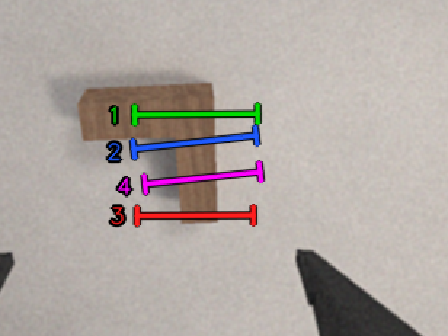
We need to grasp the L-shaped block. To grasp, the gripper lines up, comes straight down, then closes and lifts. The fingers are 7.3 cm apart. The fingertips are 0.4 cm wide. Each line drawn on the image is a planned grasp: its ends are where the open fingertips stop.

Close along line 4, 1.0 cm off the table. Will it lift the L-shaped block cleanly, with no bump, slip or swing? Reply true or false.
true
